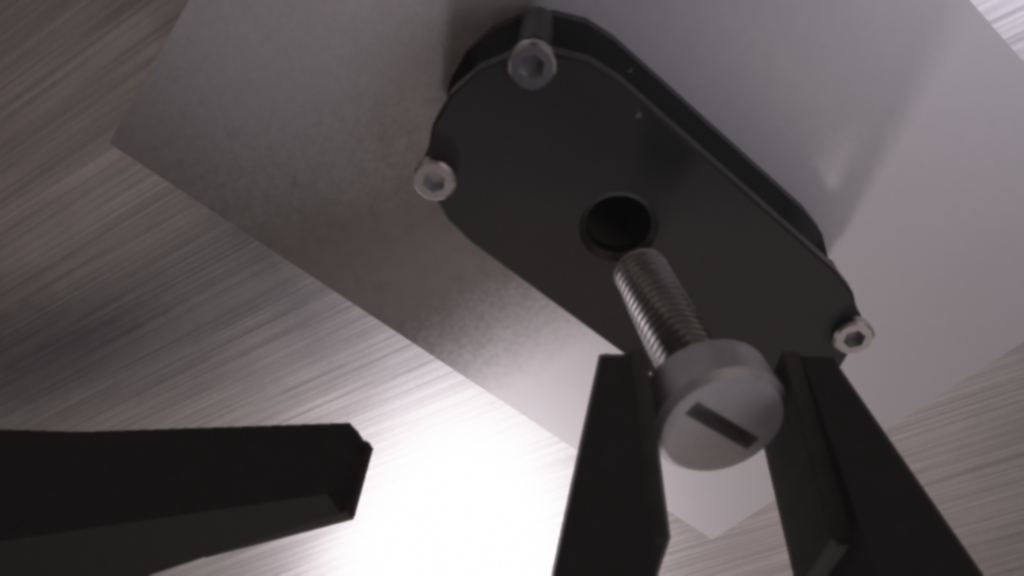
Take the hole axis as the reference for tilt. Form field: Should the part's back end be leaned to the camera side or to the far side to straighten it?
The back end should be leaned 2° to the camera side.

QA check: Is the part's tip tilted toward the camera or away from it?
The tip is tilted 2° toward the camera.

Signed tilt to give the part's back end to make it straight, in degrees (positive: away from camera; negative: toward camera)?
-2°

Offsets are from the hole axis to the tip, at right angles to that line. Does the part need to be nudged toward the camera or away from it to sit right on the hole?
Toward it

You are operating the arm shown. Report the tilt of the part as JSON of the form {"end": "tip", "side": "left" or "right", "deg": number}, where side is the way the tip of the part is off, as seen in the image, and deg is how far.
{"end": "tip", "side": "left", "deg": 12}

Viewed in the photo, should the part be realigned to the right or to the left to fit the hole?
Left

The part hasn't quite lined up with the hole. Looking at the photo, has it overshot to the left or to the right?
It has overshot to the right.

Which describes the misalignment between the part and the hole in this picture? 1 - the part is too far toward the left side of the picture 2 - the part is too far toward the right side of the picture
2
